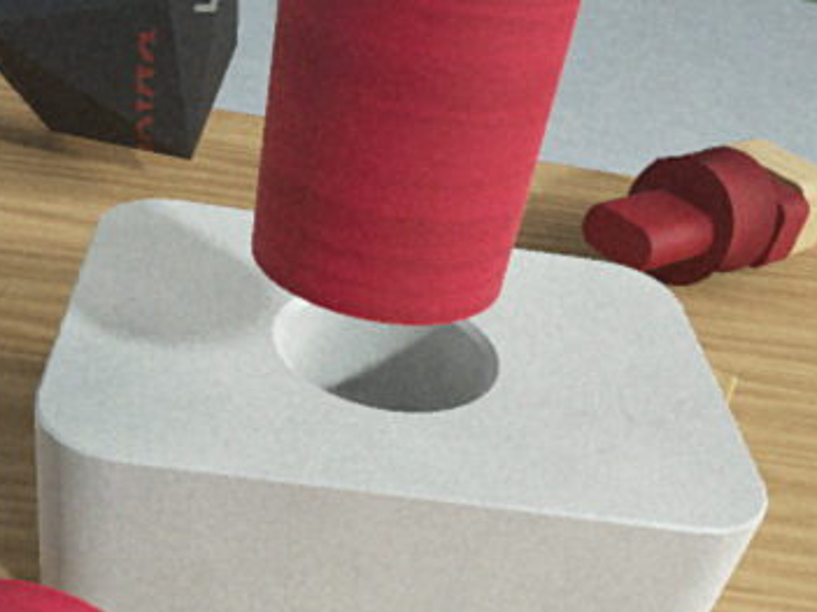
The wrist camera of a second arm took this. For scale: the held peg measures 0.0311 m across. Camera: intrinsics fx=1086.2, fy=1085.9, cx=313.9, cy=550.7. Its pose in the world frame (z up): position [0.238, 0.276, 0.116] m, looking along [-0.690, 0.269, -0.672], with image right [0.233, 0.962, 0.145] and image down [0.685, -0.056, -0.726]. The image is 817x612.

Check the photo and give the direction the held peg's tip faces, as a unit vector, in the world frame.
[0.04, 0.00, -1.00]
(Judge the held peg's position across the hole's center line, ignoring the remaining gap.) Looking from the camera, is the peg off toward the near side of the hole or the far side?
Near side
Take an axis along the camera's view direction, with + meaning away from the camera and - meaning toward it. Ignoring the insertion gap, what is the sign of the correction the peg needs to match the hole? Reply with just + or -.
+
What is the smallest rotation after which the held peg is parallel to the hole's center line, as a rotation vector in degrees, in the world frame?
[0, 2, 0]
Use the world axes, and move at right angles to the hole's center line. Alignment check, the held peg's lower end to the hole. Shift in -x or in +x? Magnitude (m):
-x, 0.015 m
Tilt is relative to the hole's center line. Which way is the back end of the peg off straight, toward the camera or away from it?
Away from the camera, by 2°.
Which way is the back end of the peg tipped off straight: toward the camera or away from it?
The back end is tipped away from the camera.
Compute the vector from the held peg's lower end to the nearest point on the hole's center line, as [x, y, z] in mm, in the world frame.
[-14.6, 9.9, 0.0]
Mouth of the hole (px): [386, 344]
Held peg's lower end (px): [377, 261]
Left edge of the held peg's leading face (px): [253, 236]
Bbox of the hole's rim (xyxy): [281, 289, 491, 407]
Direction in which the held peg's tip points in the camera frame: [-0.14, 0.75, 0.64]
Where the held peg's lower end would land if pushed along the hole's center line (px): [348, 404]
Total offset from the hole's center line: 0.018 m
